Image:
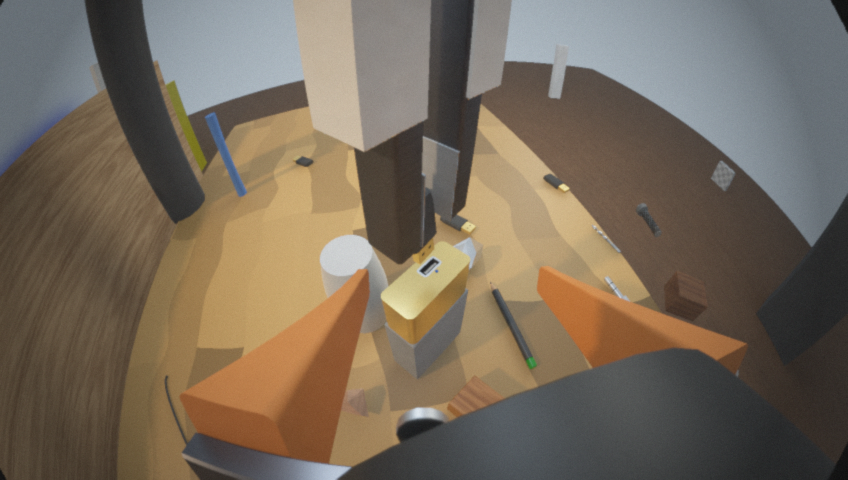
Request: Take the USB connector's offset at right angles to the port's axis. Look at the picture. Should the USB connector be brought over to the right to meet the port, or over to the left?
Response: right
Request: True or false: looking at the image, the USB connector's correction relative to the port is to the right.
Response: True
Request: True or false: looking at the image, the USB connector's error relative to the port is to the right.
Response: False
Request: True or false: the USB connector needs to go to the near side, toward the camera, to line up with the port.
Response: False
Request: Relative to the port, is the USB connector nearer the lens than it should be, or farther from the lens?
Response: Nearer
